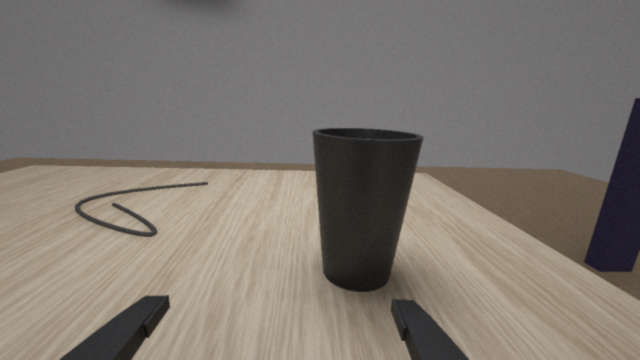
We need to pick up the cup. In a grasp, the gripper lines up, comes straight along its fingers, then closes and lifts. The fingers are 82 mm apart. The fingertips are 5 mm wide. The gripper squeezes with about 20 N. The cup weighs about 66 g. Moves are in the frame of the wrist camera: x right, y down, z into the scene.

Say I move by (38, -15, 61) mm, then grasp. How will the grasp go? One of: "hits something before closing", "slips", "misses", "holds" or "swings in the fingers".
misses

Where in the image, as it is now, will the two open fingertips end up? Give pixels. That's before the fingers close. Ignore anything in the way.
(290, 230) and (429, 234)

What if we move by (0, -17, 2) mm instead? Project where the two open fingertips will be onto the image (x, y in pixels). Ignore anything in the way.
(172, 253) and (389, 257)

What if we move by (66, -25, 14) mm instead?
(346, 227) and (538, 231)
